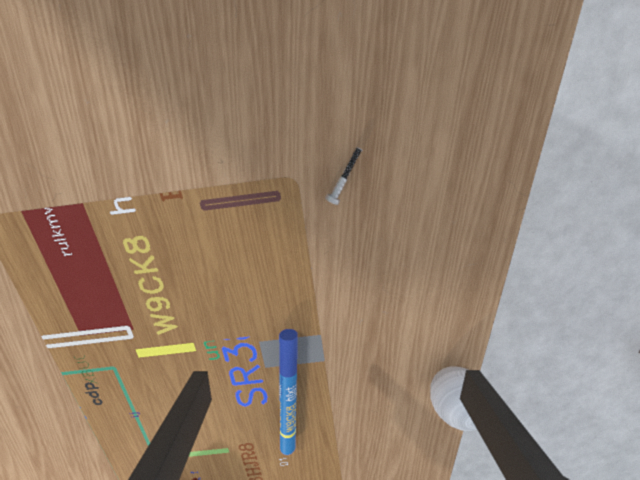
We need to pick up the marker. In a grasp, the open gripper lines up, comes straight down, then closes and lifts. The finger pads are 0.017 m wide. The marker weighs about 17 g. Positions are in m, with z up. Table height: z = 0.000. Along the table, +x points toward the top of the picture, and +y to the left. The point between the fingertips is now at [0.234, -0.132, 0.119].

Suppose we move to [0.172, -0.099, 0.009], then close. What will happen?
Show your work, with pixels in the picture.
Open fingertips: [225, 338] and [350, 338]
Their height above the table: 0.009 m
Way in: clear.
The fingers overlap it by 0.008 m from their tips.
Width at the pads: 0.016 m
Once gripped, the pads press on it about 5° from head-on.
Weight: about 17 g
Center of mass: [288, 395], 0.065 m horizontally from the middle of where it's gripped
The pads can hold that.
Answer: It's held firmly, and lifts cleanly.

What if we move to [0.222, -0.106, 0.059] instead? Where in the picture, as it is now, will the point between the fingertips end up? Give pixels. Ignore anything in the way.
[290, 324]

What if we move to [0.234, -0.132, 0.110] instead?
[335, 369]

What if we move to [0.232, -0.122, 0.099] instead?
[314, 355]

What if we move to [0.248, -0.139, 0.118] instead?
[353, 358]

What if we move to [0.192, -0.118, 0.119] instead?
[305, 453]

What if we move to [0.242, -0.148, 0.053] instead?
[353, 293]

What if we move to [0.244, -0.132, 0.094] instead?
[334, 330]
